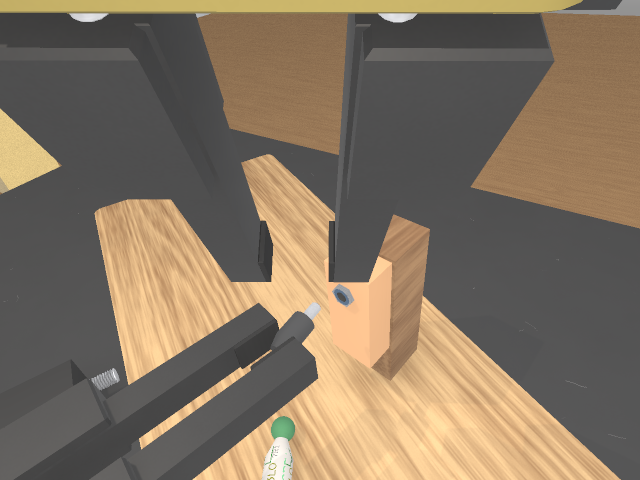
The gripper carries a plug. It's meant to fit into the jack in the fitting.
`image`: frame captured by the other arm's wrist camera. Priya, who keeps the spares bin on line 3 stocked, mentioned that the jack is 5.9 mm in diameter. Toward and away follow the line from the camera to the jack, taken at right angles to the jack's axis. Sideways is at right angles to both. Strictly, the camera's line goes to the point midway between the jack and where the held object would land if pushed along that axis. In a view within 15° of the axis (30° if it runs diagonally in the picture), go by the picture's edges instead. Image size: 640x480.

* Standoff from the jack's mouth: 12.1 mm
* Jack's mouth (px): [341, 297]
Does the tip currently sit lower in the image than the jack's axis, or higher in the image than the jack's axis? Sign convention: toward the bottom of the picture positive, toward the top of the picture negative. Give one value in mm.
-5.0
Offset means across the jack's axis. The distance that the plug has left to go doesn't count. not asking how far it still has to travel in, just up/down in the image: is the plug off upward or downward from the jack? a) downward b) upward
b
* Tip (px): [317, 305]
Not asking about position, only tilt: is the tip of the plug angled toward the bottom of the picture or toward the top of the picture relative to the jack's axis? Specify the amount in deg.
Up, 7°
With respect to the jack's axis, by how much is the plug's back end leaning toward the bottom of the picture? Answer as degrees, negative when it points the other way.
7
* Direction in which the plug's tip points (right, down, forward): [0.56, -0.57, 0.60]
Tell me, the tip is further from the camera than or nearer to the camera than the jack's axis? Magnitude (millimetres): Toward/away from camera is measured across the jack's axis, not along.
Further, 2.6 mm
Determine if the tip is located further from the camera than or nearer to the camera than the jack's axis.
Further
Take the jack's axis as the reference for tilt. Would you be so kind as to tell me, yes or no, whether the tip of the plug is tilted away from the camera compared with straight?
Yes
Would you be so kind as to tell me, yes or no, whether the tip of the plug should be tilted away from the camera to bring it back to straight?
No
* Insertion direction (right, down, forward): [0.67, -0.52, 0.53]
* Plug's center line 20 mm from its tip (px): [292, 334]
